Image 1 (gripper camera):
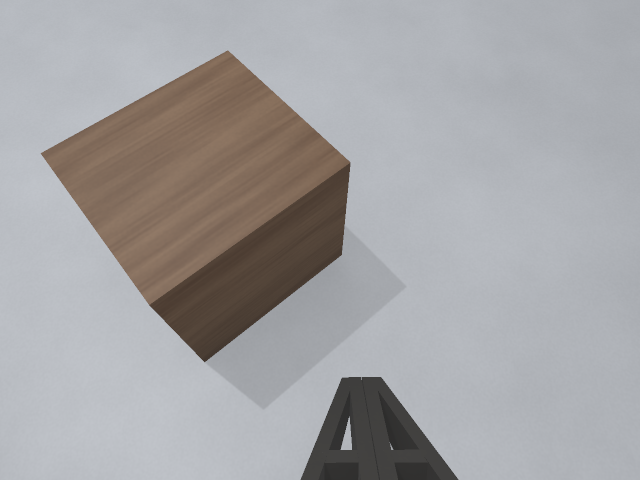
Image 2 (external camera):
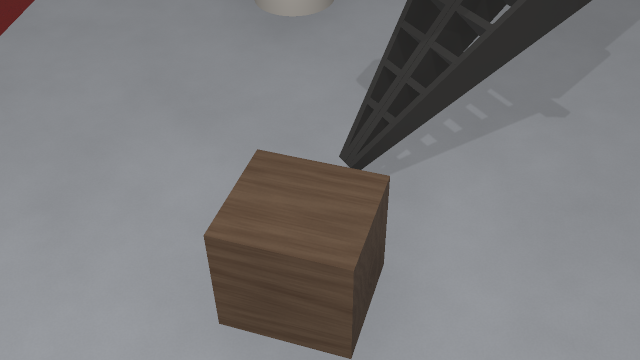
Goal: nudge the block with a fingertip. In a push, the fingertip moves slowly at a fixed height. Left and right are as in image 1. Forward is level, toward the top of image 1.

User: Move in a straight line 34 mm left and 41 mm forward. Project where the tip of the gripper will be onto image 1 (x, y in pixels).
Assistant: (234, 237)

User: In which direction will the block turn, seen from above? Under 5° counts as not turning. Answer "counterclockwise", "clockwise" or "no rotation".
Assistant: no rotation
